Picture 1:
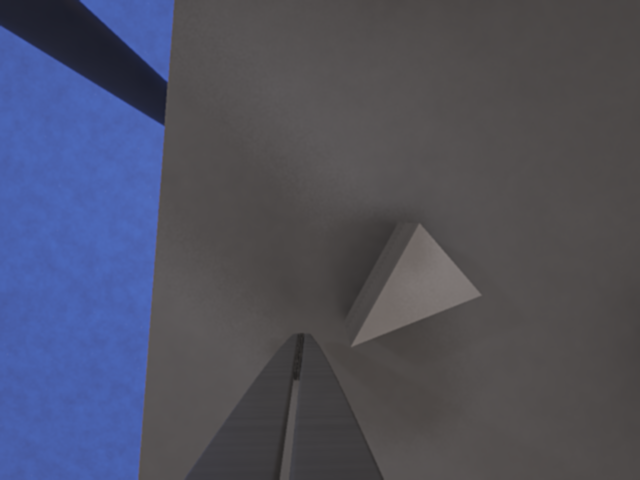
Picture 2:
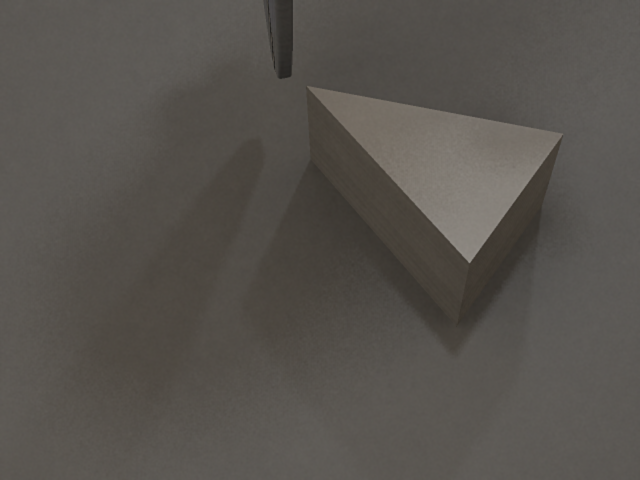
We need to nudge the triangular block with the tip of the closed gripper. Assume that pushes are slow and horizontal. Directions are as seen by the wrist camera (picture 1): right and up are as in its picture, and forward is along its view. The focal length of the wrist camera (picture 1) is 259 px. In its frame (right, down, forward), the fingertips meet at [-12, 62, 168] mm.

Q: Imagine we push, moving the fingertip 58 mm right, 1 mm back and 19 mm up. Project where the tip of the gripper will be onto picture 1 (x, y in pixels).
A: [390, 307]

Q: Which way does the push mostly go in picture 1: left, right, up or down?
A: right

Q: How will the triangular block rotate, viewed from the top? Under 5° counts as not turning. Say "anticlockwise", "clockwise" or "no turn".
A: anticlockwise
